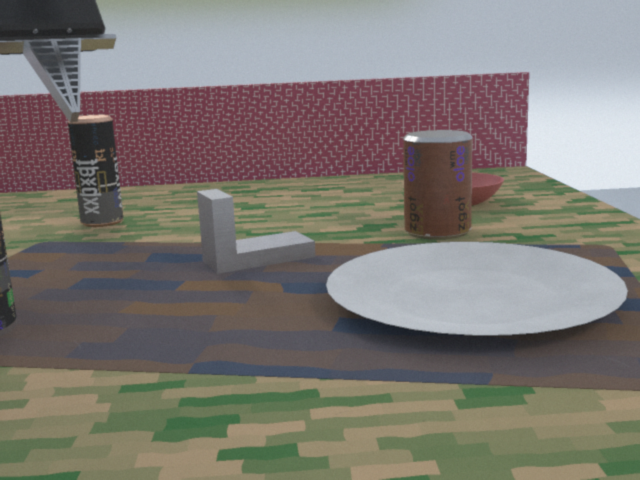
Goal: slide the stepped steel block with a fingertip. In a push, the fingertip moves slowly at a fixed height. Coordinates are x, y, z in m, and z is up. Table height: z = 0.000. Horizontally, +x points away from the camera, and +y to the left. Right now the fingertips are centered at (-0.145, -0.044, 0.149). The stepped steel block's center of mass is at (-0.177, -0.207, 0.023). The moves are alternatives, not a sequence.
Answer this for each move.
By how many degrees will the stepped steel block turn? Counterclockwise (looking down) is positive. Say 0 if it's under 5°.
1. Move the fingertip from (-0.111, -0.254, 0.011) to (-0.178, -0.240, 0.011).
-44
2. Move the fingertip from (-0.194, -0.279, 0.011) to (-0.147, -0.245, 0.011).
43
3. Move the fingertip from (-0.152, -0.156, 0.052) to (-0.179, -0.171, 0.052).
14
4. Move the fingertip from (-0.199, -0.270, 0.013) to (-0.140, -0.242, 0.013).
46
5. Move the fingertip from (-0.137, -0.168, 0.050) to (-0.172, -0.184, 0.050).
13
